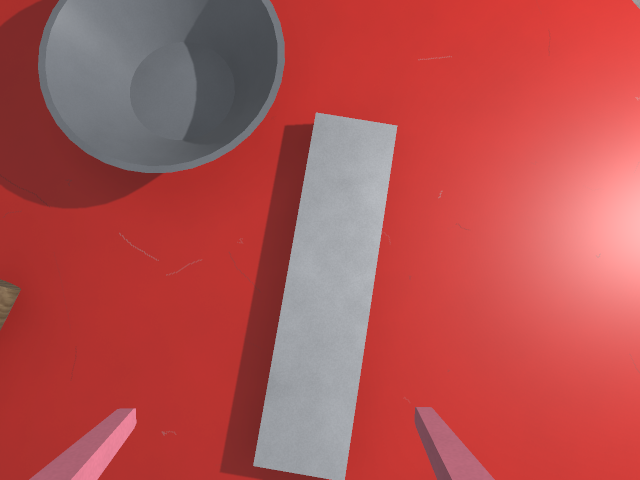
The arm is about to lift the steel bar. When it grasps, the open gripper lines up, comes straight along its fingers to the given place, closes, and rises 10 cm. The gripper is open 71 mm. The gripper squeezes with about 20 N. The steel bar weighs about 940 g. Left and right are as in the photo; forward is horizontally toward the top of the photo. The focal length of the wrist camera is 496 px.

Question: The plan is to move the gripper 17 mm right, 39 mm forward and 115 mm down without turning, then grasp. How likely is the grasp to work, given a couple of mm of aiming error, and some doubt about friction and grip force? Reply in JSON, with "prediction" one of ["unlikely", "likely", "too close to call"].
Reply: {"prediction": "unlikely"}
